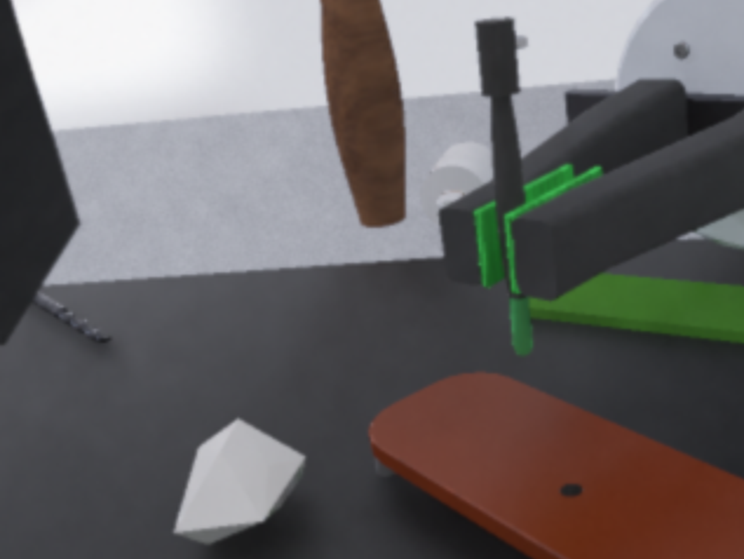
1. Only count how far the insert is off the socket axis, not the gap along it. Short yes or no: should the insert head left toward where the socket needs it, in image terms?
No
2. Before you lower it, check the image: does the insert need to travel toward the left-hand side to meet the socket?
No
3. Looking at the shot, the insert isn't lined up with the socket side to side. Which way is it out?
Left
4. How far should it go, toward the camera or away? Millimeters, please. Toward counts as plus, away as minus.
+25.3 mm
